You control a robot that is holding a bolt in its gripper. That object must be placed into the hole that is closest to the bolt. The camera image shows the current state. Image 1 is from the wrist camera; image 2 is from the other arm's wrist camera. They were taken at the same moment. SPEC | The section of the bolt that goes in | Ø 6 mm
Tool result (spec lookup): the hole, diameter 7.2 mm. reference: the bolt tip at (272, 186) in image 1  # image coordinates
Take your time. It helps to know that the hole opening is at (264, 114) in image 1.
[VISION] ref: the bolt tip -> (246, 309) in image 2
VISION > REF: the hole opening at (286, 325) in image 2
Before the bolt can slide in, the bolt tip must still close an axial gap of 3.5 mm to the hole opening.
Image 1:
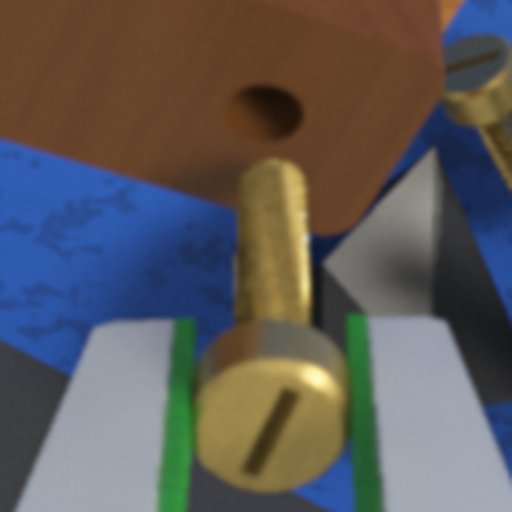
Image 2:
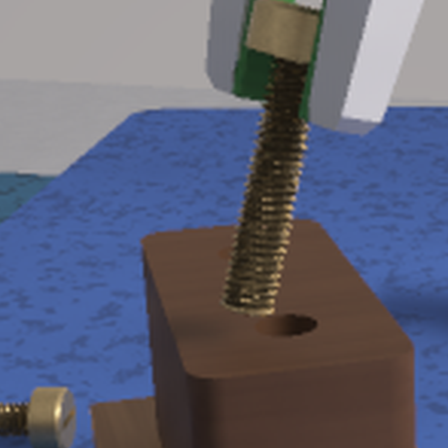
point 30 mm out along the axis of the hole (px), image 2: (271, 59)
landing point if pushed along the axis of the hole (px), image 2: (247, 339)
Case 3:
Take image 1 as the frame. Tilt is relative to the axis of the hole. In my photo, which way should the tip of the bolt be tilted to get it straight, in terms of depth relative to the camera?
Toward the camera
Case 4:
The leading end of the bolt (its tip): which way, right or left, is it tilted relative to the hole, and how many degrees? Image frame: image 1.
Left, 2°
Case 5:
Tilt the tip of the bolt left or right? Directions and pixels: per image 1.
Right
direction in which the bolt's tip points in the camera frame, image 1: [-0.06, -0.35, 0.94]
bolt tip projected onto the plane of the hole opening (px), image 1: (273, 158)
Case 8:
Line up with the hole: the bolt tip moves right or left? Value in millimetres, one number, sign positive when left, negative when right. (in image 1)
1
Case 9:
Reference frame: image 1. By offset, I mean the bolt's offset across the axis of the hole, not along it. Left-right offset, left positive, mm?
-1 mm
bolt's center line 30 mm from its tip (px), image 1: (270, 403)
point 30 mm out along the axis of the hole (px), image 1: (244, 399)
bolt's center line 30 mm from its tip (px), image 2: (302, 36)
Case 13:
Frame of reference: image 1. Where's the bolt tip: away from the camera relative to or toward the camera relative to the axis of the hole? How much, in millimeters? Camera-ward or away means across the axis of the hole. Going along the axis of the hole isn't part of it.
away, 6 mm
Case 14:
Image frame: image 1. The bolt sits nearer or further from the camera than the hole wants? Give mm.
Further, 6 mm.
